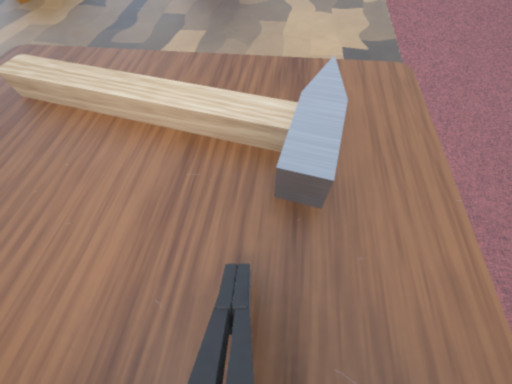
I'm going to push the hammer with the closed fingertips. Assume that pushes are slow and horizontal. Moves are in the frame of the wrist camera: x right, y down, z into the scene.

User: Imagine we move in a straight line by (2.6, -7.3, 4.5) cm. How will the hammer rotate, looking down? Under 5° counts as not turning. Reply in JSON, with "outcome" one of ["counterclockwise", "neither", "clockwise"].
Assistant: {"outcome": "neither"}
